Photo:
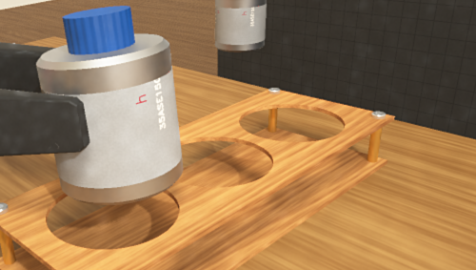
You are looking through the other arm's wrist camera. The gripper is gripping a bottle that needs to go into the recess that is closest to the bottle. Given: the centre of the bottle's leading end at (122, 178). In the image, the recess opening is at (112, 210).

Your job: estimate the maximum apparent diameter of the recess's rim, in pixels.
133
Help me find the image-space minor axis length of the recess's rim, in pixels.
70
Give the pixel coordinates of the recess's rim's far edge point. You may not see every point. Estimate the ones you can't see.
(110, 179)
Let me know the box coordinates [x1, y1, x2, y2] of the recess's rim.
[45, 178, 178, 249]
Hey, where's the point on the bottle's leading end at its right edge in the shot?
(177, 170)
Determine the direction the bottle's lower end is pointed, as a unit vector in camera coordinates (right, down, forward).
[0.14, 0.92, 0.36]
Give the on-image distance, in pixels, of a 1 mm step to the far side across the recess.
1.3
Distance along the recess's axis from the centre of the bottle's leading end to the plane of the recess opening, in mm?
10.9 mm
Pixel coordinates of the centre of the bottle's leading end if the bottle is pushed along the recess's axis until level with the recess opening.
(124, 203)
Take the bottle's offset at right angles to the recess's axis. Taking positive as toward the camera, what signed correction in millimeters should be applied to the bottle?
+4.4 mm
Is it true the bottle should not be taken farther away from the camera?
Yes
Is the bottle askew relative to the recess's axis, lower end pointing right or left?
Right
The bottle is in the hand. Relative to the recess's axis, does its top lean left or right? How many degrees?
4 degrees left
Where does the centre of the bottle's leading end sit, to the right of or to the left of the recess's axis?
Right
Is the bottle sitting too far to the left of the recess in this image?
No
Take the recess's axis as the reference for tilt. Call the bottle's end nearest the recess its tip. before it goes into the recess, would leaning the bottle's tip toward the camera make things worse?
yes
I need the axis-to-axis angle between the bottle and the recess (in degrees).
6
